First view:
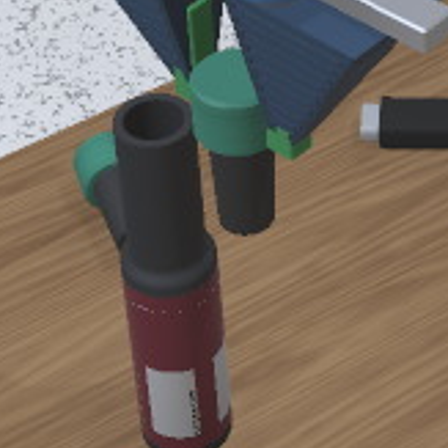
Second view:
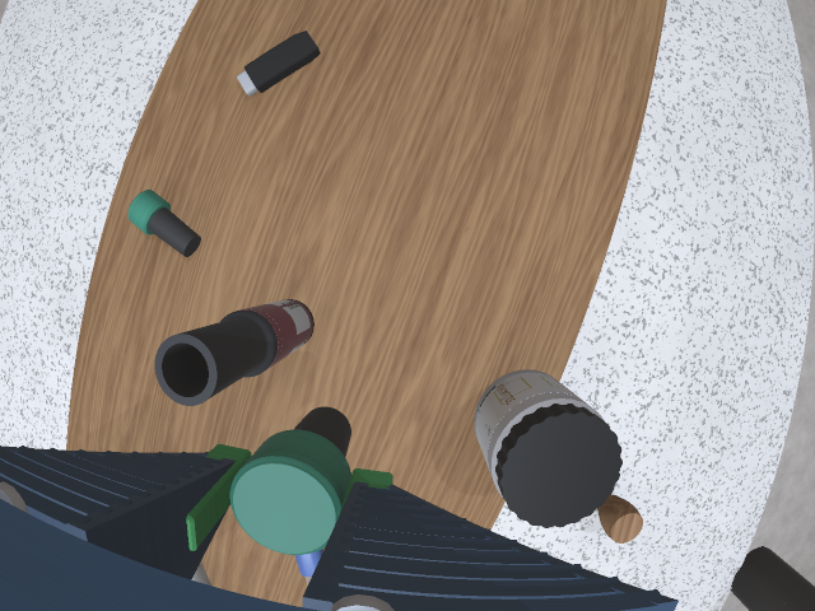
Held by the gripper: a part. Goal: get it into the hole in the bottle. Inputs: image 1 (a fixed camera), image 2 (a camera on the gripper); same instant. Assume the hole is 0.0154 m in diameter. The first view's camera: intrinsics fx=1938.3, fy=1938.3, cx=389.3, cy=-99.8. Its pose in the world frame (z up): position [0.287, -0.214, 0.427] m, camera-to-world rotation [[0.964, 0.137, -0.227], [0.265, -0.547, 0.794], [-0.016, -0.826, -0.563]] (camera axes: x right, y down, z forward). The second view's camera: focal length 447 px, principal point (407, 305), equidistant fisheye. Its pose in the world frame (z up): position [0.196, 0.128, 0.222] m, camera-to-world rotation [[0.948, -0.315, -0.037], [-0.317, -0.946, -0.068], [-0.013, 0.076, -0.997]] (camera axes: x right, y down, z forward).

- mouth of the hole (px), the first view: (153, 119)
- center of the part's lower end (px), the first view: (246, 215)
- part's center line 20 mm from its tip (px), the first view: (241, 151)
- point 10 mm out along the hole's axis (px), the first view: (150, 88)
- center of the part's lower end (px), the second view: (326, 430)
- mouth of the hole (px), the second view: (184, 370)
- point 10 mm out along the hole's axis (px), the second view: (166, 378)
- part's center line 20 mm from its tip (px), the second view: (309, 461)
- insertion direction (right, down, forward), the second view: [0.01, -0.08, 1.00]
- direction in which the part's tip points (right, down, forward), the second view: [0.01, -0.08, 1.00]
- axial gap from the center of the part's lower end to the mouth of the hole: 0.2 mm
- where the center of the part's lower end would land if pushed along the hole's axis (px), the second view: (326, 430)
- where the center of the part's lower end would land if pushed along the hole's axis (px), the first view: (246, 216)

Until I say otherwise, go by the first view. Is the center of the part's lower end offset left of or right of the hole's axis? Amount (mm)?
20.0 mm right

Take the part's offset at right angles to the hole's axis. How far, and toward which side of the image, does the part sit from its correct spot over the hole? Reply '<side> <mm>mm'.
right 20.0mm

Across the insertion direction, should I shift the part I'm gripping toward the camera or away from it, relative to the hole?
I should shift it away from the camera.

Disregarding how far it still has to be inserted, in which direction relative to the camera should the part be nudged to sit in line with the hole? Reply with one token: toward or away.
away
